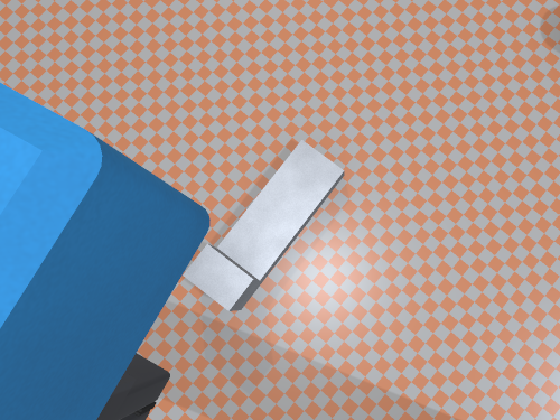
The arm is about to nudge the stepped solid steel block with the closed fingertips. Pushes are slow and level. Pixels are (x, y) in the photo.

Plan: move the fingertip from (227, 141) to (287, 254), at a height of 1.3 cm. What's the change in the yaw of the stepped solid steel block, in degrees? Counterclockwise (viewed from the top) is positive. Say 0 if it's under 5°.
-39
